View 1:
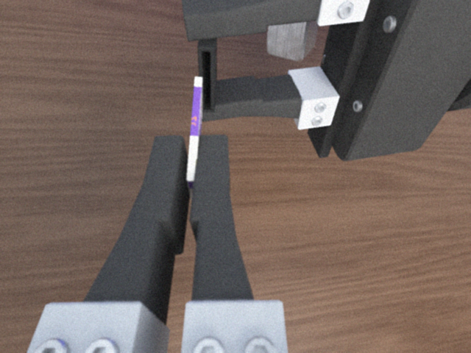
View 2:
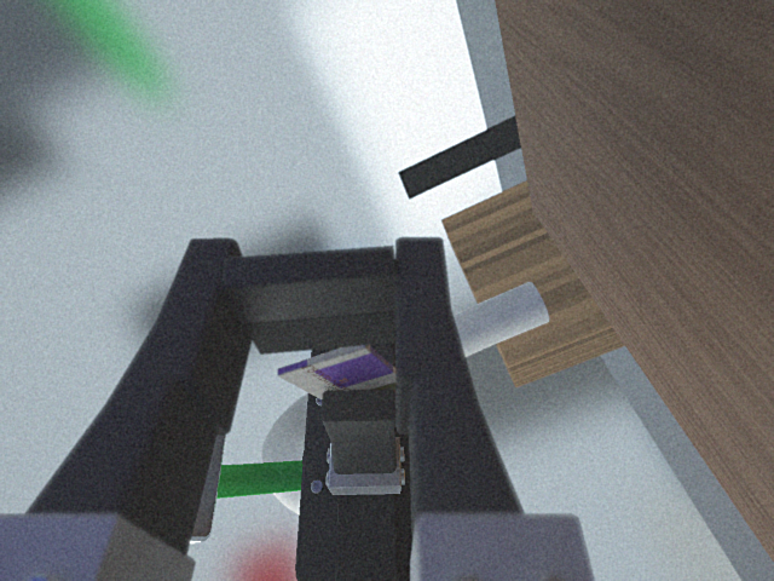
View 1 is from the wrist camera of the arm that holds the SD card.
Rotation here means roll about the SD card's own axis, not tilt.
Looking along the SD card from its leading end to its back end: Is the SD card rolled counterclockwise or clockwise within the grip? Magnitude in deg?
Counterclockwise, 8°
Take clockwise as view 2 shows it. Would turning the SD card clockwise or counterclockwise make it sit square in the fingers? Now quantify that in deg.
Clockwise, 8°
